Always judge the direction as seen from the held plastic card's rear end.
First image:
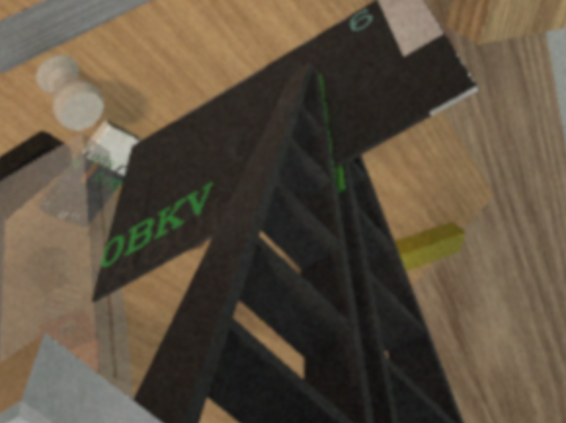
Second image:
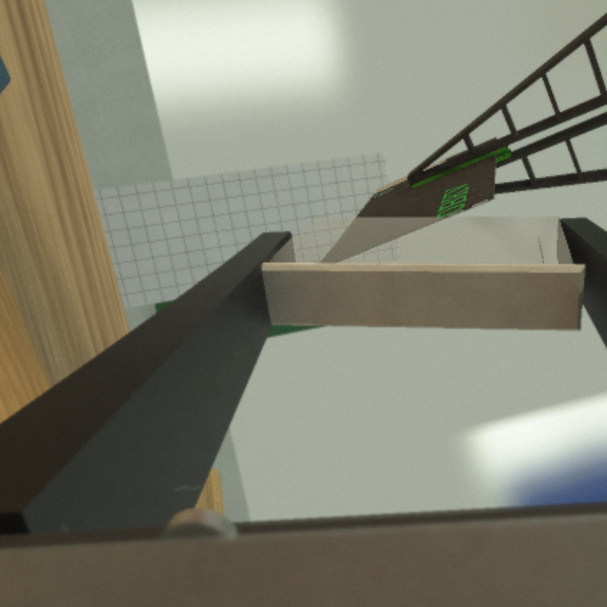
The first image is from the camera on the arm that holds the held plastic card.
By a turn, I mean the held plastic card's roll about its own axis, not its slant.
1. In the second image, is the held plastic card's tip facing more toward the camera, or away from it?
Toward
